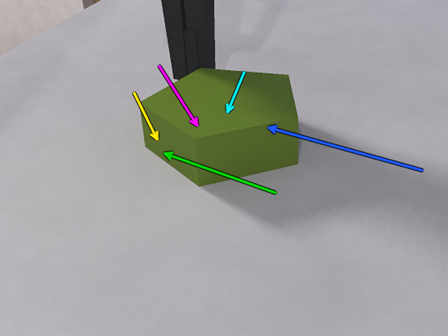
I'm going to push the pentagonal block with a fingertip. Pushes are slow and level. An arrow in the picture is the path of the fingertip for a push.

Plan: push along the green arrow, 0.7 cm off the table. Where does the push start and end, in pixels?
From (275, 192) to (165, 153)

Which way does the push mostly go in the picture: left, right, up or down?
left

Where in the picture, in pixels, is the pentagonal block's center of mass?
(225, 120)

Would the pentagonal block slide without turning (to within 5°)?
No.
